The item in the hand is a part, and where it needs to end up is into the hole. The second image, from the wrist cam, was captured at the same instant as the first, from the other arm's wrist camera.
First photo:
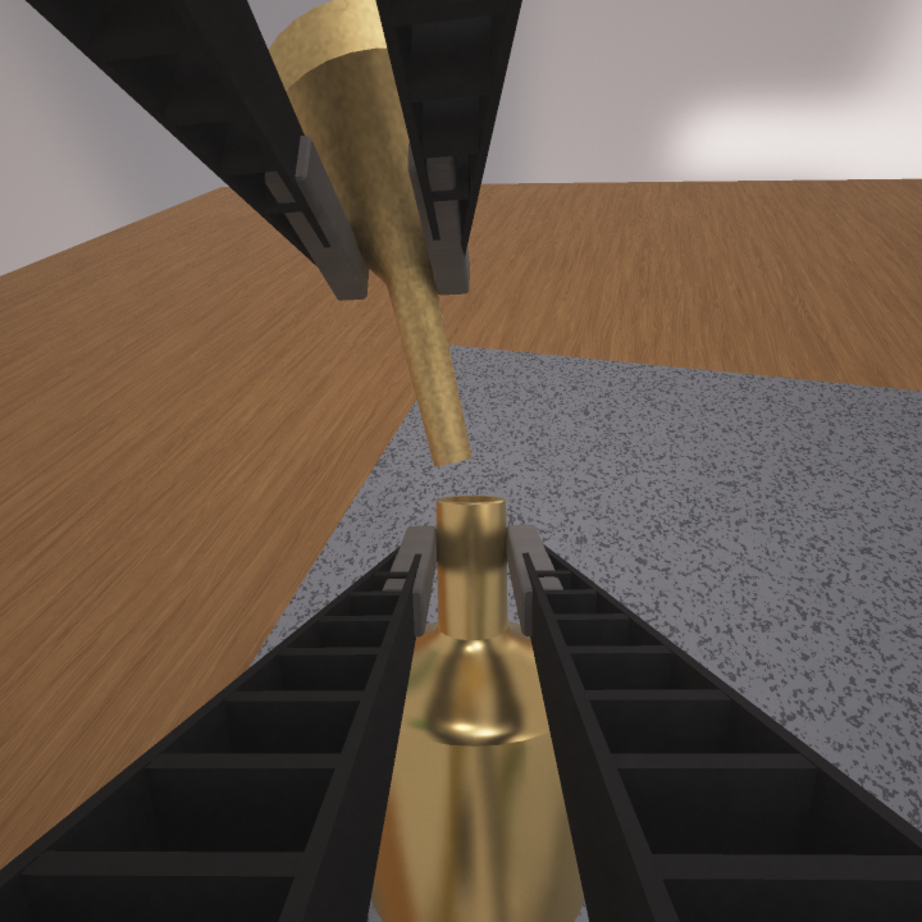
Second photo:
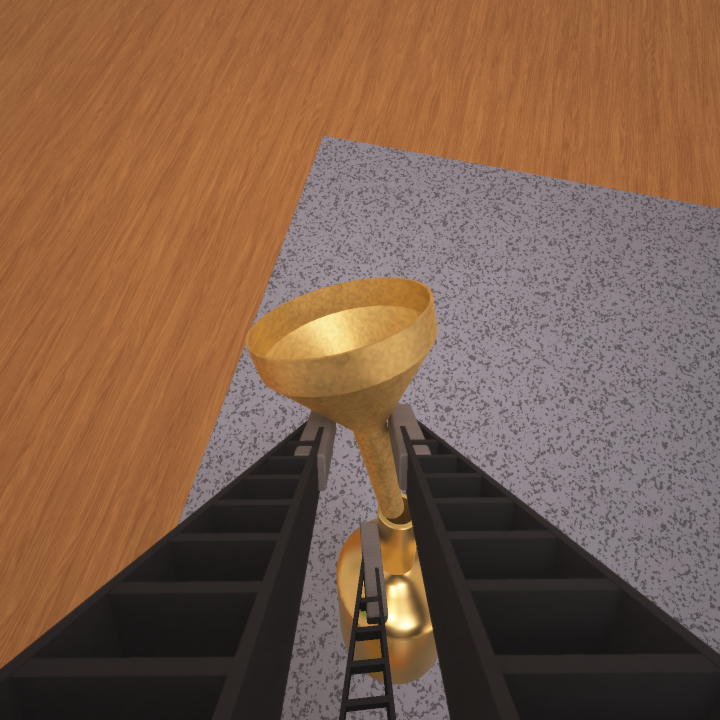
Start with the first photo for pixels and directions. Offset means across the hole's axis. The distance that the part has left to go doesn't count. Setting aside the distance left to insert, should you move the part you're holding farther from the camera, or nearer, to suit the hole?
Farther
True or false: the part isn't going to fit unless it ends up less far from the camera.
False
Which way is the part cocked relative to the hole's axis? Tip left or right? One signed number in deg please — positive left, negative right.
-12.2
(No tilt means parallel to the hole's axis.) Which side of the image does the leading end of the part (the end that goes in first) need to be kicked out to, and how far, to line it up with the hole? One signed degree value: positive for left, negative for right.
12.2°
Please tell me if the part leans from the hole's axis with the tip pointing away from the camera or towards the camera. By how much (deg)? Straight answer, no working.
away, 0.4 degrees
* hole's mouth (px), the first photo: (470, 498)
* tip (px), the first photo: (453, 462)
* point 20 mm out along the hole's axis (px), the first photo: (469, 425)
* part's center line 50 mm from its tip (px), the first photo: (408, 270)
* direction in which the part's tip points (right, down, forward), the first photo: [0.23, 0.97, 0.03]
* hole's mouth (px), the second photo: (398, 509)
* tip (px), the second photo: (392, 507)
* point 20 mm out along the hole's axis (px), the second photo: (400, 478)
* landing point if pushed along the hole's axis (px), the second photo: (391, 523)
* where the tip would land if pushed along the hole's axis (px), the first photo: (453, 501)
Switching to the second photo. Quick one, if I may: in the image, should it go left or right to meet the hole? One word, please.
right
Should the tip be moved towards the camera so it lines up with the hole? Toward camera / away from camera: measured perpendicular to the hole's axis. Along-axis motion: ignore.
no
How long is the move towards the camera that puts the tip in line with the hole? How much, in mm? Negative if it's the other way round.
-7.1
